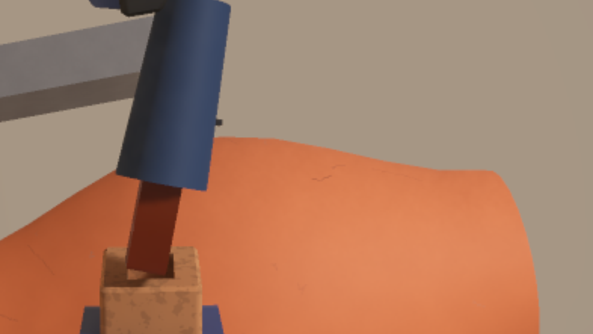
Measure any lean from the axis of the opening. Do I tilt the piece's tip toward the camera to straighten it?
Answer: No.

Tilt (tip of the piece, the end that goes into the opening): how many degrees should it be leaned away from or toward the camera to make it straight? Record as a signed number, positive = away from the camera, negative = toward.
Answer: 14°

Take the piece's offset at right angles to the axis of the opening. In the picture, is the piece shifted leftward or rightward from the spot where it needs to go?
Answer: It's shifted leftward.

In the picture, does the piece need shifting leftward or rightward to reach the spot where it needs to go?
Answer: It needs shifting rightward.

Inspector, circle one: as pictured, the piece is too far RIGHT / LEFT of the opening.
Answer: Left

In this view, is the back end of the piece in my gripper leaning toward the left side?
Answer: No

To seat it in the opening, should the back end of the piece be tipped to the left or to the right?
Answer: left

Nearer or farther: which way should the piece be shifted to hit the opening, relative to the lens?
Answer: Farther
